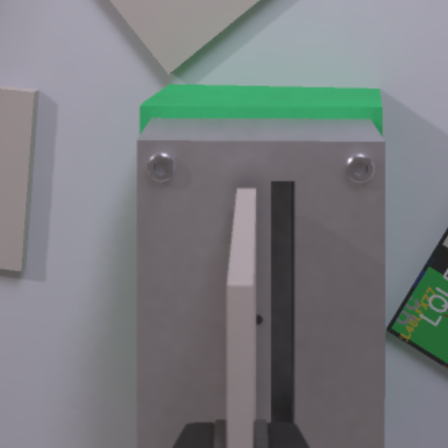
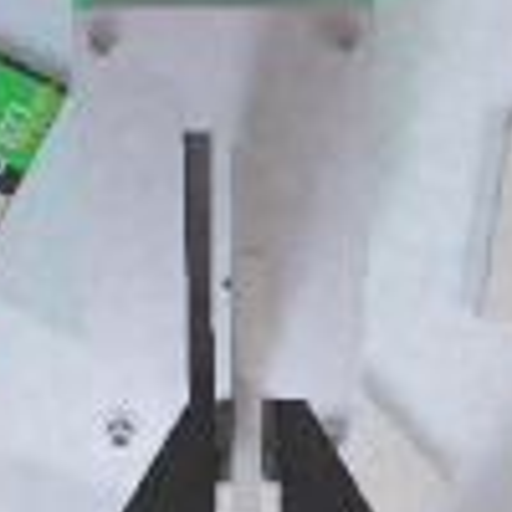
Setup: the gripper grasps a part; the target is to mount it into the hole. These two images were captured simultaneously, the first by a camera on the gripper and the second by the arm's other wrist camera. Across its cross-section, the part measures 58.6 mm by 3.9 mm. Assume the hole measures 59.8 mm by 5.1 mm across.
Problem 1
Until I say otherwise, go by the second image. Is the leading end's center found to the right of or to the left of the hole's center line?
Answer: right
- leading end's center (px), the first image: (246, 327)
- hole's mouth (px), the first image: (282, 319)
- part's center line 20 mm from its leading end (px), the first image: (244, 373)
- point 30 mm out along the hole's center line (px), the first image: (286, 389)
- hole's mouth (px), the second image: (199, 283)
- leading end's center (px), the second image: (241, 295)
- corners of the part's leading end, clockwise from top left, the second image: (229, 142), (252, 142), (251, 432), (231, 432)
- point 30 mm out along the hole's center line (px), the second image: (196, 355)
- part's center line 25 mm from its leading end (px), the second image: (244, 357)
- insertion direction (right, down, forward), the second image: [-0.02, -0.32, 0.95]
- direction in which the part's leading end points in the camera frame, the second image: [-0.02, -0.32, 0.95]
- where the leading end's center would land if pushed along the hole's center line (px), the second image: (240, 284)
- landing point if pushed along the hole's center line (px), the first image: (246, 317)

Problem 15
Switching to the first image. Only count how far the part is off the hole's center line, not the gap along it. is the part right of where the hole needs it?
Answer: no
